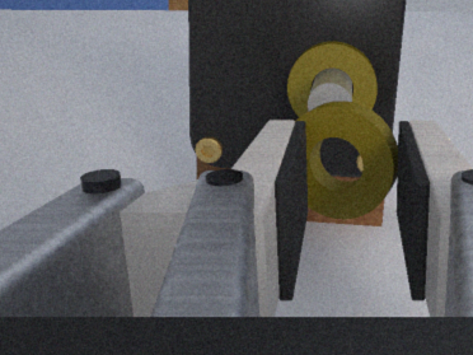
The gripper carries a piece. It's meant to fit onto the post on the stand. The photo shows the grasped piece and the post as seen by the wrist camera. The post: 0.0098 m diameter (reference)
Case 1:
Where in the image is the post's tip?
(329, 105)
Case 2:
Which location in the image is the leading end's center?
(344, 156)
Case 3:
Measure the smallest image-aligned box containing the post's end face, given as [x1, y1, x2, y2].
[307, 83, 352, 126]
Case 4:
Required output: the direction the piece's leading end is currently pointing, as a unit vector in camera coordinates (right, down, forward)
[0.30, -0.28, 0.91]
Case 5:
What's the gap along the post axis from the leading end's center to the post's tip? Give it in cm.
Hard to tell from nearly end-on: about 1.30 to 2.70 cm. A side view would settle it.
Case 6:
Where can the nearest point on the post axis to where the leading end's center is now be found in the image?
(326, 126)
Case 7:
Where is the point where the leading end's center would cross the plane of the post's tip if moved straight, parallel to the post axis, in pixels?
(345, 131)
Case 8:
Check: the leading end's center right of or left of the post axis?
right
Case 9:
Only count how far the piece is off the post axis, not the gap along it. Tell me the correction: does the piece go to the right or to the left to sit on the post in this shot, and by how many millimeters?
To the left, 4.0 millimeters
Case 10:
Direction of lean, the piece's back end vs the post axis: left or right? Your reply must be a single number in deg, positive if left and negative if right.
18
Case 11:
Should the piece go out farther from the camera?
No
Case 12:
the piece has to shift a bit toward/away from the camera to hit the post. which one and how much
toward, 5.7 mm
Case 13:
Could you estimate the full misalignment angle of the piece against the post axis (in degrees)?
18°
